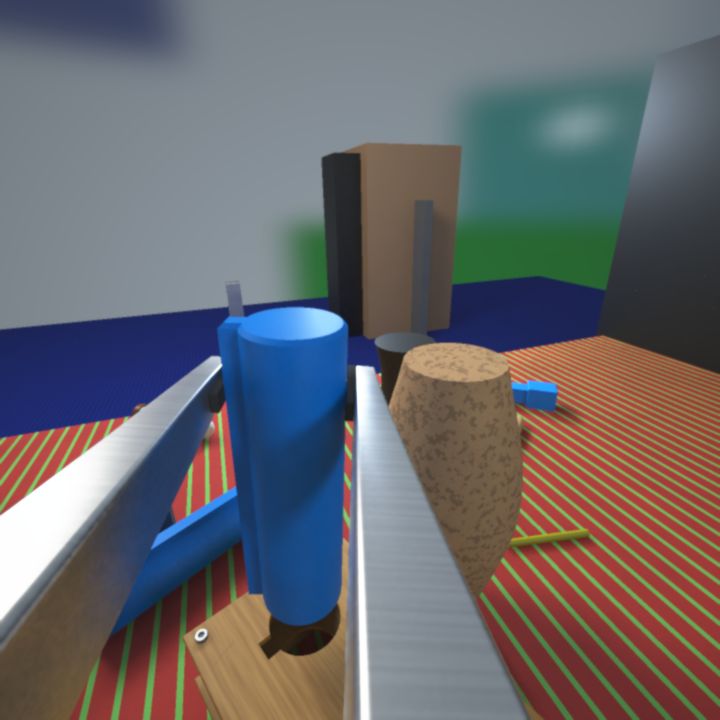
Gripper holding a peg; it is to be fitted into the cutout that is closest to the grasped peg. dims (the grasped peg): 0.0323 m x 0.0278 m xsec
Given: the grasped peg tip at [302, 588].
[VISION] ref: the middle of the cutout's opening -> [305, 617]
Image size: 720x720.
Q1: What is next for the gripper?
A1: Swing the peg's tail end 3° left and 3° to the far side, pivoting on its tip. Twist it 42° counterclockwise, as seen from its tail end. Shift the peg 5.6 mm to the far side. Then guide it straight in.
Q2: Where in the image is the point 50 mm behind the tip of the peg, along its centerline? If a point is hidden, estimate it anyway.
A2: [299, 478]
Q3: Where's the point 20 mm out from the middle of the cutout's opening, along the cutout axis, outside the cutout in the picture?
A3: [301, 581]
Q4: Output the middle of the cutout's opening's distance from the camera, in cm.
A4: 18.7 cm
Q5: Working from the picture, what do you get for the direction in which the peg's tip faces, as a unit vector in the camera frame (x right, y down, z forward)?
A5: [-0.04, 0.91, 0.41]
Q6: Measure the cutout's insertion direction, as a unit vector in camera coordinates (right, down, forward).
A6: [0.02, 0.93, 0.38]
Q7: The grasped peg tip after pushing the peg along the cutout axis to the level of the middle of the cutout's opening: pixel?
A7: [307, 631]
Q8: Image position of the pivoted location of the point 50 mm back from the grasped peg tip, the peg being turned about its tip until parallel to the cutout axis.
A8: [291, 474]
